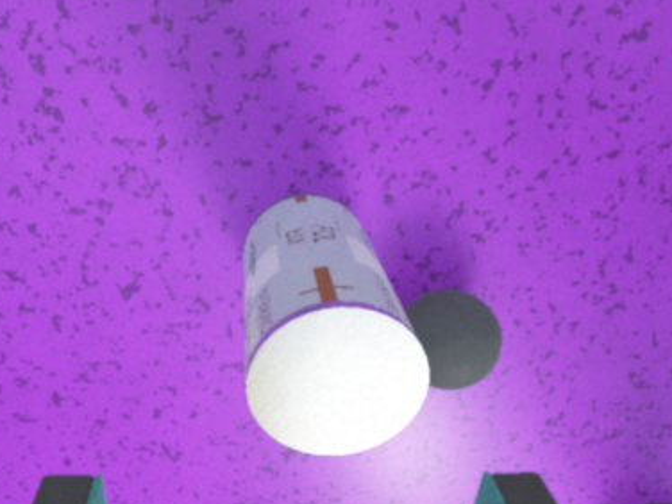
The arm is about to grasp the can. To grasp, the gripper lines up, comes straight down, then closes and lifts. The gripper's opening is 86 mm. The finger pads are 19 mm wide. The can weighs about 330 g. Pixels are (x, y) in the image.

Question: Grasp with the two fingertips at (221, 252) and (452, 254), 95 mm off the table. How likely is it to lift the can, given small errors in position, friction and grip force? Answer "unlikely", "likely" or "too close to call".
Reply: unlikely
